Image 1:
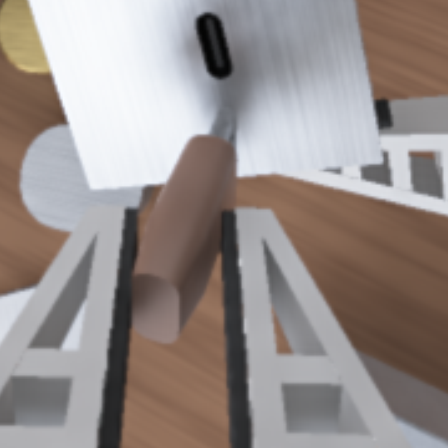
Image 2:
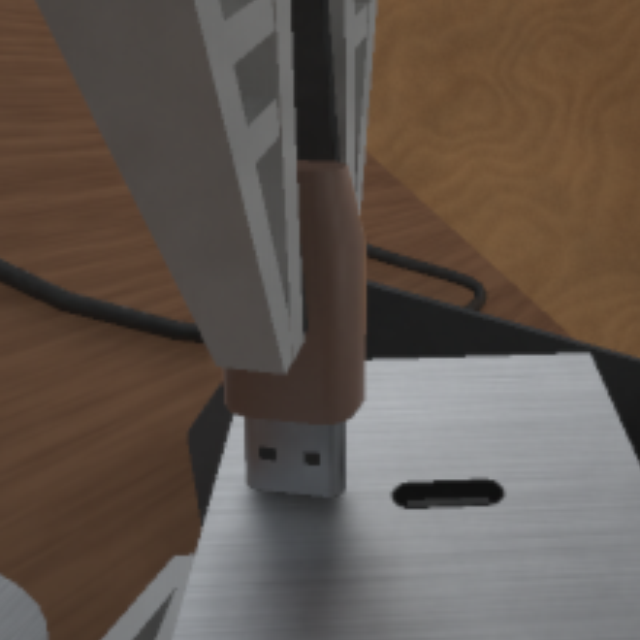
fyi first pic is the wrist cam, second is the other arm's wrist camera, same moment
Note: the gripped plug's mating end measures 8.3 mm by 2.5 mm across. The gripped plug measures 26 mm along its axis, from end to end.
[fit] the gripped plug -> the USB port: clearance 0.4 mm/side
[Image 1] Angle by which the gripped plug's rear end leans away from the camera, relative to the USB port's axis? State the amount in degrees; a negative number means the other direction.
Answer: 2

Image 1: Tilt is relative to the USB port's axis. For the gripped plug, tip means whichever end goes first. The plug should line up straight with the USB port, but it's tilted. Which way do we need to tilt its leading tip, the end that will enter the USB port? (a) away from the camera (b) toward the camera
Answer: a

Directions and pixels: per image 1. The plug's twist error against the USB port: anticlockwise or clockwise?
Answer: The twist error is clockwise.

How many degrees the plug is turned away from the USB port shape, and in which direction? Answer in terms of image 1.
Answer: 14° clockwise

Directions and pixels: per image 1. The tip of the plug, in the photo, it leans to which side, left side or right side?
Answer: right

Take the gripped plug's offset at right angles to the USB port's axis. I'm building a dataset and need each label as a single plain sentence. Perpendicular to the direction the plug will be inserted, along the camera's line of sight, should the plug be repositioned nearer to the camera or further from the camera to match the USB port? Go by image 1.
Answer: It should be repositioned nearer to the camera.

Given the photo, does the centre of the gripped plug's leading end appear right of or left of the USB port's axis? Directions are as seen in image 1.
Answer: Right

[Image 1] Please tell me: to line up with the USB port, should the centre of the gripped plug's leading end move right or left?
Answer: Left
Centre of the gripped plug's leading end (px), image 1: (227, 134)
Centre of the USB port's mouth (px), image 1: (214, 46)
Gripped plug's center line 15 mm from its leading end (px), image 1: (190, 221)
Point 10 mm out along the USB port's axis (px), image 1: (203, 95)
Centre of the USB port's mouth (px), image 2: (448, 493)
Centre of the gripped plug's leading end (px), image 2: (295, 487)
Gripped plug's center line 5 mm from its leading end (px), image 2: (295, 429)
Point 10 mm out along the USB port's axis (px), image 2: (448, 384)
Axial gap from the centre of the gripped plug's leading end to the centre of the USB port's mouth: 0.4 mm
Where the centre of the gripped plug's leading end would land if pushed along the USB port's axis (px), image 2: (295, 491)
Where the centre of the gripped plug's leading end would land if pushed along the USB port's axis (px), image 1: (227, 132)
